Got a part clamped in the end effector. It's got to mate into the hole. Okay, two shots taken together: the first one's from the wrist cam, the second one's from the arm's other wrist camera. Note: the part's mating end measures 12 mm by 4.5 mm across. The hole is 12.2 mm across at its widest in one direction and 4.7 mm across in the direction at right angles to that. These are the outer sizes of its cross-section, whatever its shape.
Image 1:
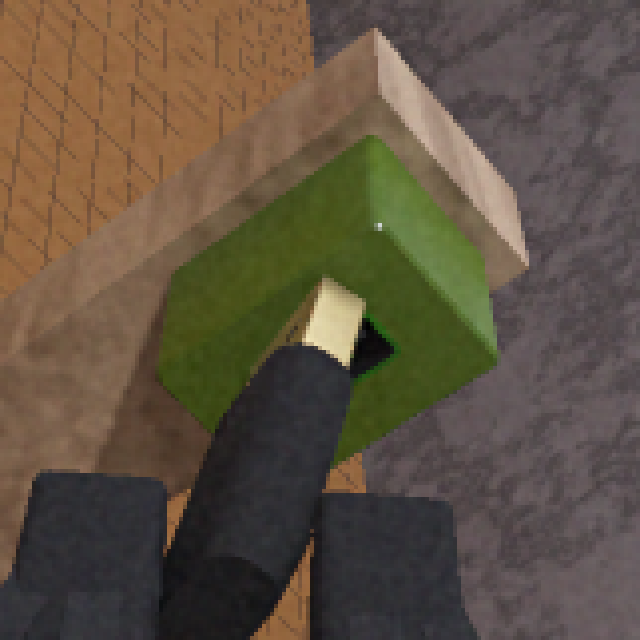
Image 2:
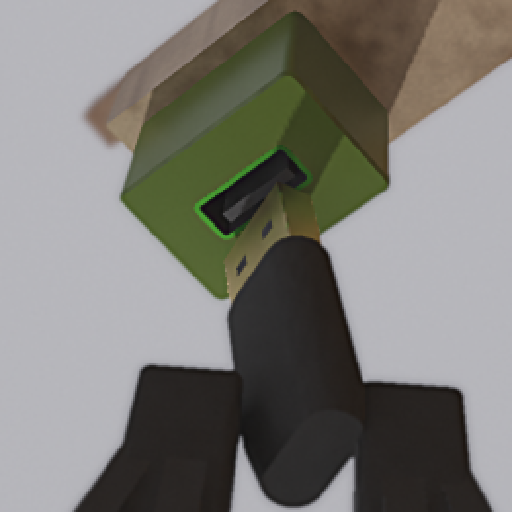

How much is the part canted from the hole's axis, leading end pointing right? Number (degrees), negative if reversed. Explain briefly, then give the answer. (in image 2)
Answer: Leading end at x=266, y=228
30 mm back along its center line: x=299, y=395
If it were straight, that would be at x=247, y=390
The difference has a component of 52.5 px right
At about 10.69 px/mm, that's 52.5 / 10.69 = 4.9 mm
Its back end leans asin(4.9 / 30) = 9° that way, so its leading end points left
So: -9

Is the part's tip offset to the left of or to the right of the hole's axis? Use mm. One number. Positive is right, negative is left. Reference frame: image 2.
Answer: 2.0

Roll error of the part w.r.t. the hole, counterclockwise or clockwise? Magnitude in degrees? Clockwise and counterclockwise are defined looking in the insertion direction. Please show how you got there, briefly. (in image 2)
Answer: Across its leading end, its midline runs from x=249, y=220 to x=283, y=236
Matched to the hole, that would run from x=253, y=215 to x=279, y=240
So it's rolled about 19° counterclockwise
So: 19° counterclockwise

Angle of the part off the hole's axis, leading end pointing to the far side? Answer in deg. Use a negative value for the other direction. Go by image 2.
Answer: 0

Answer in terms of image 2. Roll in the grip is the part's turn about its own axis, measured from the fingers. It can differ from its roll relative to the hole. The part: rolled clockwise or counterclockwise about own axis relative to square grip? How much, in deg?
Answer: 29° clockwise

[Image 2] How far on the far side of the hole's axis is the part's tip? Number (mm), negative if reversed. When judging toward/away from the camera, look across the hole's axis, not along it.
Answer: 3.8

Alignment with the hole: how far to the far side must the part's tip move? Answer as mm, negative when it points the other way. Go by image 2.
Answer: -3.8
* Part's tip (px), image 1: x=309, y=335
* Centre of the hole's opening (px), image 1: x=325, y=369
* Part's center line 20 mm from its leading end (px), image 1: x=265, y=462
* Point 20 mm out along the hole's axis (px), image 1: x=325, y=506
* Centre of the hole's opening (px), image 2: x=253, y=193
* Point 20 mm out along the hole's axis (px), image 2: x=238, y=290
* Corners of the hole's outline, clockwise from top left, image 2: x=198, y=207, x=281, y=147, x=308, y=177, x=225, y=236
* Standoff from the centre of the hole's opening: 0.8 mm
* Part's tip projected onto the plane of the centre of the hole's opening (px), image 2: x=267, y=224
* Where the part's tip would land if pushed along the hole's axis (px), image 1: x=309, y=330

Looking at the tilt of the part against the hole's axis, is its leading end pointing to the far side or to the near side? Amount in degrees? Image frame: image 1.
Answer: 1° to the far side
